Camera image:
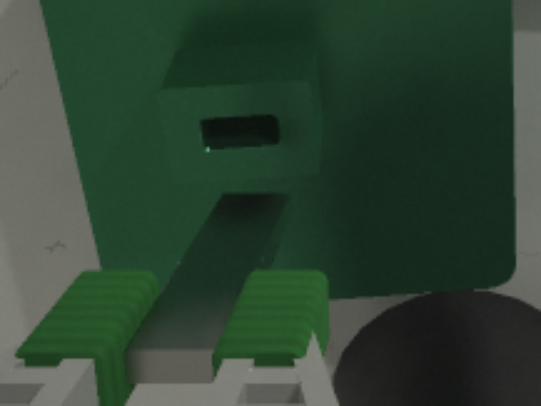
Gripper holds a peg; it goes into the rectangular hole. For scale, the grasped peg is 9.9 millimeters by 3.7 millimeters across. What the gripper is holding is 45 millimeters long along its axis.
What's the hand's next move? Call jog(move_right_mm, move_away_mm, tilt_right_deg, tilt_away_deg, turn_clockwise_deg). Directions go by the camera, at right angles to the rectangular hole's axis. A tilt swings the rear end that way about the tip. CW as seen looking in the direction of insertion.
jog(-4.5, -4.9, 7, 8, -2)
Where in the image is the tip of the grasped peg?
(257, 204)
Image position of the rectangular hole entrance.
(240, 133)
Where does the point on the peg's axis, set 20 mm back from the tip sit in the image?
(226, 263)
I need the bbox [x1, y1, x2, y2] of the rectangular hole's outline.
[198, 115, 280, 151]
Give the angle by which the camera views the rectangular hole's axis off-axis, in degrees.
28
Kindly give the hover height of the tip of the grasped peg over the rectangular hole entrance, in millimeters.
10.7
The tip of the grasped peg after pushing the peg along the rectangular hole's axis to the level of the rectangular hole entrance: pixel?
(264, 167)
